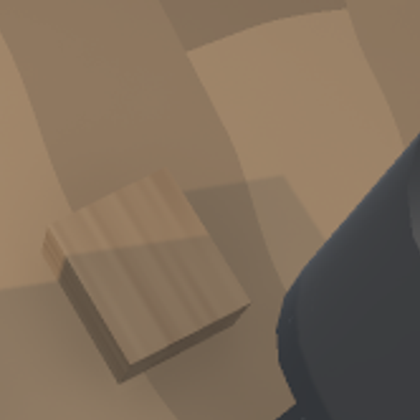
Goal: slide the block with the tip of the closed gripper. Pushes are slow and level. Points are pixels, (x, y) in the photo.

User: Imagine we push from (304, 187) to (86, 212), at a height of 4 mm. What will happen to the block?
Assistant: It slides, and turns counterclockwise by about 50° (seen from above).

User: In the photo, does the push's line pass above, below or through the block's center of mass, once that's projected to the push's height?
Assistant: Above it

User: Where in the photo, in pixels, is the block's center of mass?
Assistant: (142, 276)

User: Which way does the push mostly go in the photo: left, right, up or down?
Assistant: left
